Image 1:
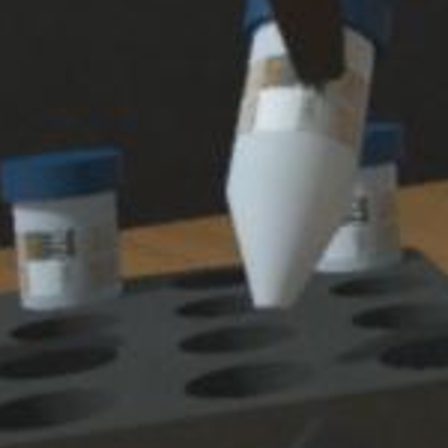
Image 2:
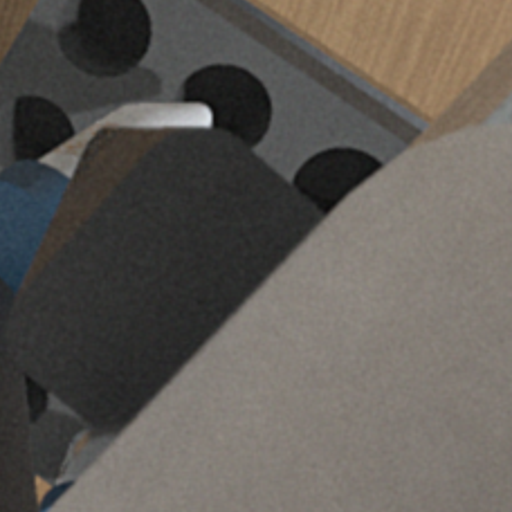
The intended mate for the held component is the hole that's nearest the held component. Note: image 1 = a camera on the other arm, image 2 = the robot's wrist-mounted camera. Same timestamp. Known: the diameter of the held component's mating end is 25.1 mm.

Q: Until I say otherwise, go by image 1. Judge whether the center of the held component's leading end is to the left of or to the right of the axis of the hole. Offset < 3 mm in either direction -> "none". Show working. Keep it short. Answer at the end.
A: Leading end at (272, 309), hole at (251, 379)
Gap along the axis ≈ 13.0 mm
Pushed straight in, it lands at (277, 375)
Its miss has a component of 26.2 px right
Scale that way ≈ 5.29 px/mm
Offset = 26.2 / 5.29 = 5.0 mm
Answer: Right
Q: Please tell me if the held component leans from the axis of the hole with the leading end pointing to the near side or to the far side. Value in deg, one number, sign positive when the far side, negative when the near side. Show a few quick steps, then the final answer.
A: If it were straight, the held component would be seen about 78° from end-on
It's seen about 104° from end-on
Its tail end leans 104 - 78 = 26° to the far side, so its leading end points to the near side
Answer: -26
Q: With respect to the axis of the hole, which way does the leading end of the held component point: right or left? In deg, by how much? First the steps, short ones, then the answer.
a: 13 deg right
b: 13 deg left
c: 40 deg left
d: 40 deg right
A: Leading end at (272, 309)
30 mm back along its center line: (295, 165)
If it were straight, that would be at (259, 156)
The difference has a component of 36.3 px right
At about 5.15 px/mm, that's 36.3 / 5.15 = 7.0 mm
Its tail end leans asin(7.0 / 30) = 13° that way, so its leading end points left
Answer: b
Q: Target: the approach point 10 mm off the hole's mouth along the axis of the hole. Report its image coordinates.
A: (247, 328)
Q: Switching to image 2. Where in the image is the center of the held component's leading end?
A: (200, 114)
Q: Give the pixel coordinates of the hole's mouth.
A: (221, 111)
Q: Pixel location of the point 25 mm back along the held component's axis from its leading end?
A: (142, 158)
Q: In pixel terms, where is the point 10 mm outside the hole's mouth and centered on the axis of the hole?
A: (218, 122)
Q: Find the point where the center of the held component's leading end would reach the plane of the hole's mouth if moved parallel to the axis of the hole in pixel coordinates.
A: (205, 101)
